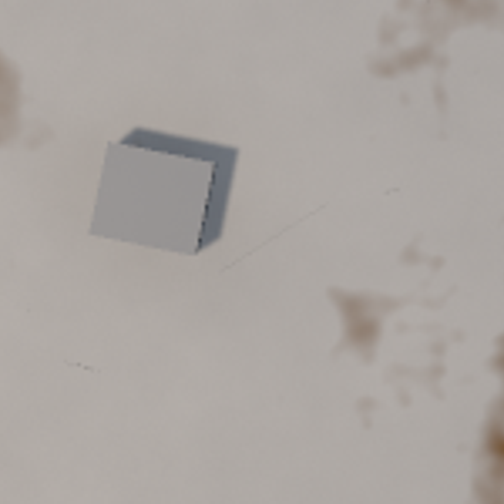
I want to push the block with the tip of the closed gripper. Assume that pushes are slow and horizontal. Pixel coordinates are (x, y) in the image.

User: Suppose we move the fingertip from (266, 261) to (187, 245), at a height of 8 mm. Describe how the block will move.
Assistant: It slides, and turns clockwise by about 25° (seen from above).
